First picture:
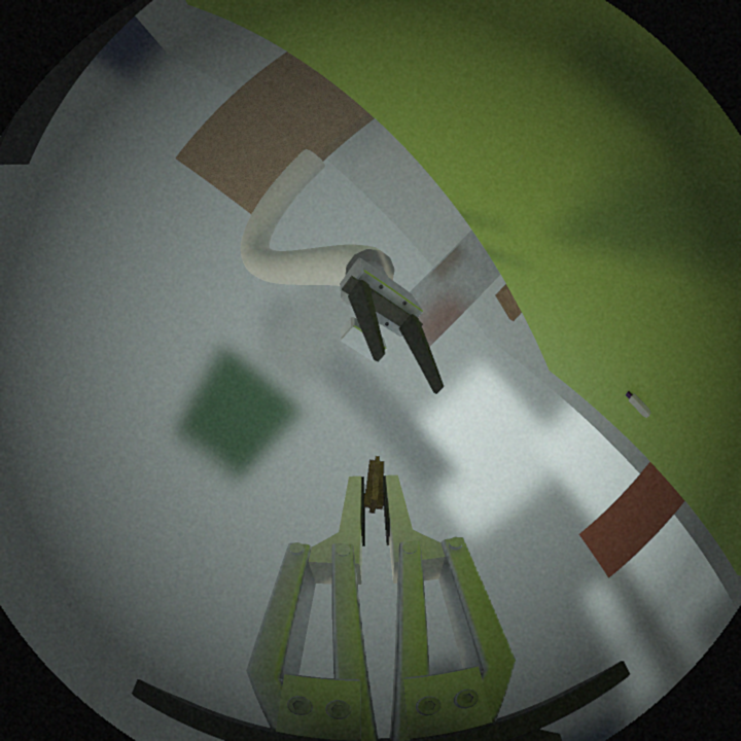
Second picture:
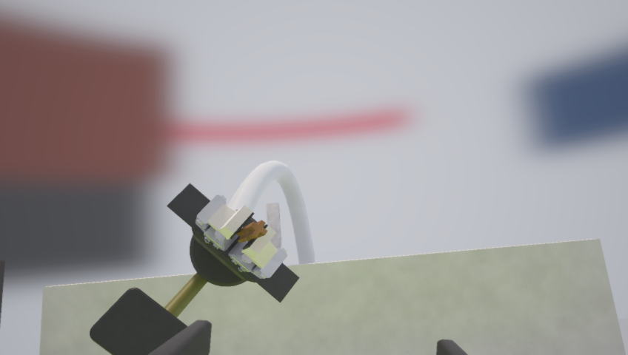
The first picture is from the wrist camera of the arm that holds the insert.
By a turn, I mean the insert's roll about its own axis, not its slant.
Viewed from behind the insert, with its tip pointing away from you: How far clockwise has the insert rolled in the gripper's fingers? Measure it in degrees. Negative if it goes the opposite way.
9

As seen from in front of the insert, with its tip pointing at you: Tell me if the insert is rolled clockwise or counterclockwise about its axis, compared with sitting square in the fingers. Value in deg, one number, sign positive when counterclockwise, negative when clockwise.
9
